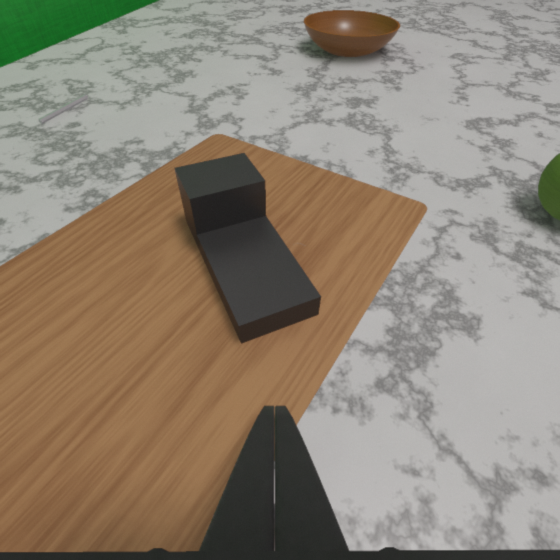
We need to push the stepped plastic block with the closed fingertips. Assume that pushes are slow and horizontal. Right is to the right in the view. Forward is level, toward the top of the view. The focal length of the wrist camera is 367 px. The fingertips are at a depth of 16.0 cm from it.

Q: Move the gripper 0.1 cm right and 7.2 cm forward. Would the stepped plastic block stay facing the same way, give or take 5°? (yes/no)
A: no

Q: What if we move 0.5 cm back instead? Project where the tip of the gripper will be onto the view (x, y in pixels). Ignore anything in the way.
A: (274, 426)

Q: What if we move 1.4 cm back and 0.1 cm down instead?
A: (274, 450)
